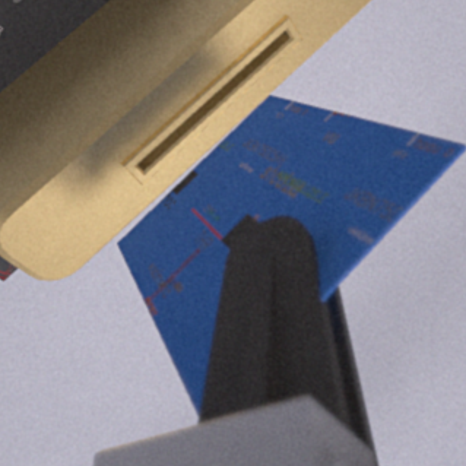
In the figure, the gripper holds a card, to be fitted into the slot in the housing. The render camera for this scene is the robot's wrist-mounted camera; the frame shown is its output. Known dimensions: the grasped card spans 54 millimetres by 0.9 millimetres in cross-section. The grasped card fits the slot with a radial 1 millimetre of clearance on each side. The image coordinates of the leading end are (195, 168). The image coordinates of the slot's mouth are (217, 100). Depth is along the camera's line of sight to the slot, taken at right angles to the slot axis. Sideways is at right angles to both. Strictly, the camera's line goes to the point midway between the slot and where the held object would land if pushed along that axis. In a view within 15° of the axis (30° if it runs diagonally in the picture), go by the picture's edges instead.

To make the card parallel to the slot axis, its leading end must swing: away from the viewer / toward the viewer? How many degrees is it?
Toward, 18.0°
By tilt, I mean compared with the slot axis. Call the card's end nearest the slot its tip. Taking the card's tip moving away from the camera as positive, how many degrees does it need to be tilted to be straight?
-18.0°
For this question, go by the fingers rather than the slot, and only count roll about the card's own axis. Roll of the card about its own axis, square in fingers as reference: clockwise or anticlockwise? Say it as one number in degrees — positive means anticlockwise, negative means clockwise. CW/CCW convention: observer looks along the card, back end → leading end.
1.4
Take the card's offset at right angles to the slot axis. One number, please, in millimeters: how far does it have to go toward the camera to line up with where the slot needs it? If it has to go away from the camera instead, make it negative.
-3 mm
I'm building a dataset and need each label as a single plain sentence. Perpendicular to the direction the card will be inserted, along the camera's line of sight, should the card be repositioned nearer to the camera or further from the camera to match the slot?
It should be repositioned further from the camera.
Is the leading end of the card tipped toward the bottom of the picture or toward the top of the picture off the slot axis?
Down
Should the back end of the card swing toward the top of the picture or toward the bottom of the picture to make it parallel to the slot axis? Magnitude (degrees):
Down, 3.2°
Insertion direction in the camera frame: [-0.56, -0.41, 0.72]
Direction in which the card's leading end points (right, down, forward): [-0.41, -0.20, 0.89]
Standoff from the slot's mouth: 17 mm
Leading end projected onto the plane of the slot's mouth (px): (169, 143)
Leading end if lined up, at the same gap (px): (246, 121)
